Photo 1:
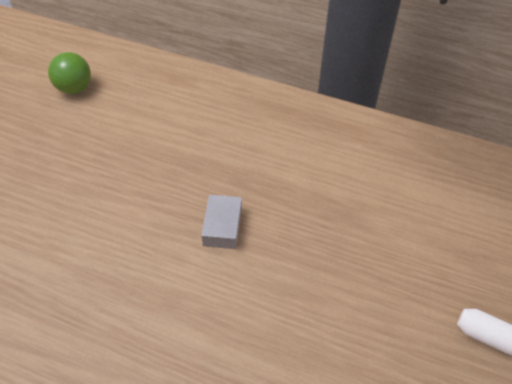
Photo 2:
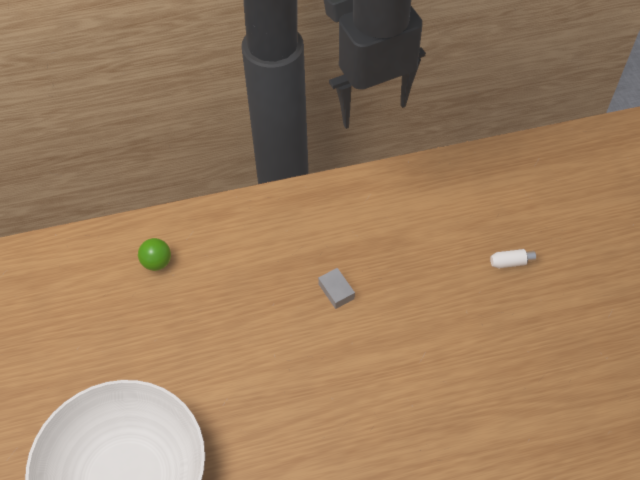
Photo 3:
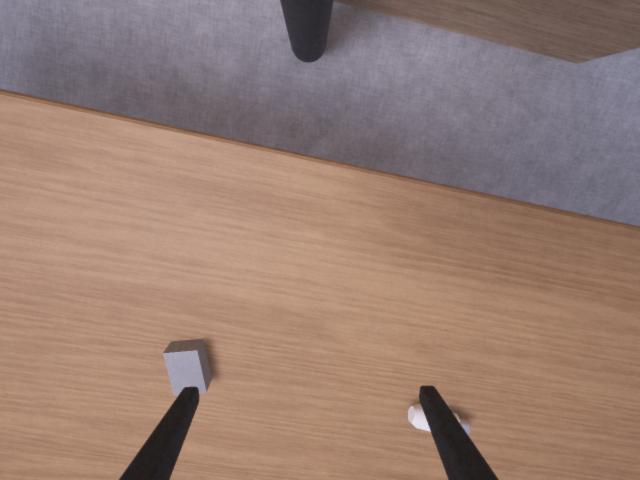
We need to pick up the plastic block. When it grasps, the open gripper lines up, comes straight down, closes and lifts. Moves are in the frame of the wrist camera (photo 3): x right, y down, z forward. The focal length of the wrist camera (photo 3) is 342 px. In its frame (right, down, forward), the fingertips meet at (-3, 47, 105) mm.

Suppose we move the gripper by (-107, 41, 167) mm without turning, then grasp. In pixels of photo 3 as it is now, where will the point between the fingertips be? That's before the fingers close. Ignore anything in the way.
(182, 351)

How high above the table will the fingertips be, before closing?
9 mm

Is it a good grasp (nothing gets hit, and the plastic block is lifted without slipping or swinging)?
Yes

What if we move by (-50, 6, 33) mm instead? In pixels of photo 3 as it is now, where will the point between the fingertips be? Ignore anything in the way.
(189, 371)

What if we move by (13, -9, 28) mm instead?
(345, 339)
